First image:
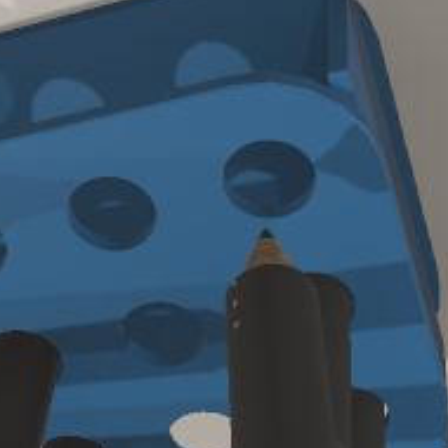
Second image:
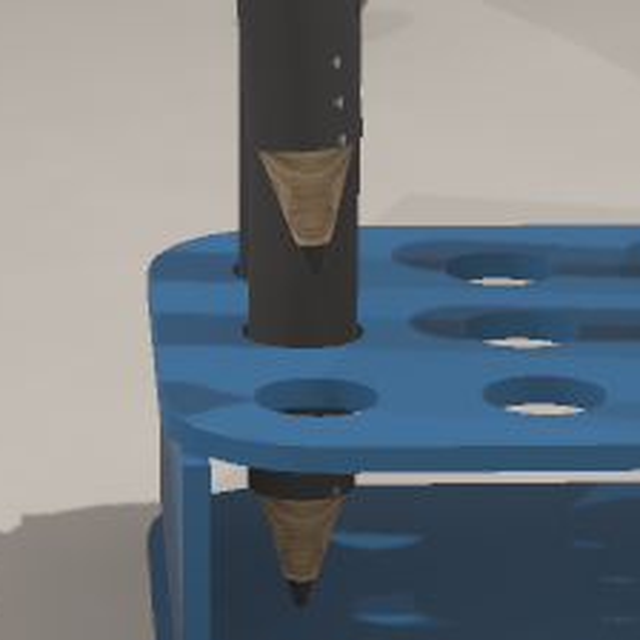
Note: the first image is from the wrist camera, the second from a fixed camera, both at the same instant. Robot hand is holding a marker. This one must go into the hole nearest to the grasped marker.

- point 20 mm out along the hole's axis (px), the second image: (318, 221)

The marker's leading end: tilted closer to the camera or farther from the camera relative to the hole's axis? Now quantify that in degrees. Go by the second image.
closer, 2 degrees

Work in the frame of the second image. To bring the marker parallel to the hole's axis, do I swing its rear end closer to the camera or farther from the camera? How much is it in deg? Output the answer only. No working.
closer, 2 degrees
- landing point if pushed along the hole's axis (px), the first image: (269, 176)
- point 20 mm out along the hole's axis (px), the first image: (263, 261)

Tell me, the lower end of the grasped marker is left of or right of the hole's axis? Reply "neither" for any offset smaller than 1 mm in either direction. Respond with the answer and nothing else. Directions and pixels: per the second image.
neither

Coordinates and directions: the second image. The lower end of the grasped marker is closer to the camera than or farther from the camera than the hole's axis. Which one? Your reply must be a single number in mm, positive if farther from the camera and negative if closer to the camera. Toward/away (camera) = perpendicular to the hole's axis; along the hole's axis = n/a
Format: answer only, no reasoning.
-1
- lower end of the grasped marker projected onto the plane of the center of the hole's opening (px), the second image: (314, 398)
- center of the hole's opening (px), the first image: (269, 179)
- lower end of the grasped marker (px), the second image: (315, 274)
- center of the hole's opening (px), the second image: (316, 397)
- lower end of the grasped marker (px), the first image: (265, 232)
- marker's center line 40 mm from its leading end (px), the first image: (282, 431)
